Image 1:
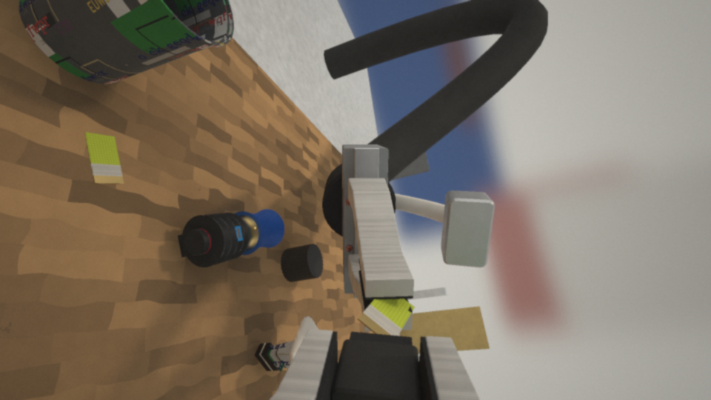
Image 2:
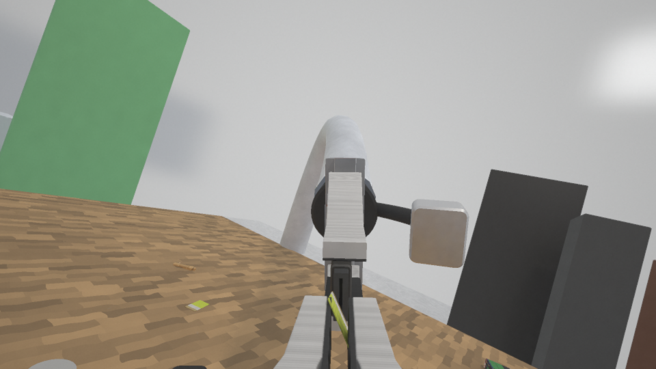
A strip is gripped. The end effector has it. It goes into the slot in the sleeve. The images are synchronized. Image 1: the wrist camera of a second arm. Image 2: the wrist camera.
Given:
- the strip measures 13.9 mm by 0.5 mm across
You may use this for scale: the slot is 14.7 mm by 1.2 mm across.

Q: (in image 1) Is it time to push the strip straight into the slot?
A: Not yet. Tilt the strip's back end 19° left, pivoting on its tip. Twist it 26° clockwise, as seen from its back end. Move the strip 2 mm right. Then slide it straight in.

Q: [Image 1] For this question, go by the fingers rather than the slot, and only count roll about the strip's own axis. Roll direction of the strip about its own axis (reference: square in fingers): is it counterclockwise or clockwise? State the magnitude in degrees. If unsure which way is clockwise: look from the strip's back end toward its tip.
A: 26° counterclockwise
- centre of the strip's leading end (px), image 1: (374, 332)
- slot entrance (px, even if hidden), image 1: (380, 342)
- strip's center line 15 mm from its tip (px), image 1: (390, 309)
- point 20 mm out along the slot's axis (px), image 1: (383, 306)
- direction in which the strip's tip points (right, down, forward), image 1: [-0.46, 0.18, -0.87]
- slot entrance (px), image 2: (340, 297)
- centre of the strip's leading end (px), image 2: (340, 309)
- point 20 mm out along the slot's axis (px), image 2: (339, 326)
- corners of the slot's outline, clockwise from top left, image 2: (339, 278), (342, 278), (342, 315), (338, 315)
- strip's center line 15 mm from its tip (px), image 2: (339, 316)
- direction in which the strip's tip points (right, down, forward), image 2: [0.06, 0.28, 0.96]
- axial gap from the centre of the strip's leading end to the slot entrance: 5 mm
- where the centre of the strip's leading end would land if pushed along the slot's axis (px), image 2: (340, 303)
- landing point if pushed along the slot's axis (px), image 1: (373, 341)

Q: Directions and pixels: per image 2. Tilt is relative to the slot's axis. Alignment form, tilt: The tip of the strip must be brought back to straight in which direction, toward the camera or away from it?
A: The tip must be brought back 19° toward the camera.

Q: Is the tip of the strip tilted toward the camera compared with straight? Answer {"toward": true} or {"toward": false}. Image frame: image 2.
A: {"toward": false}
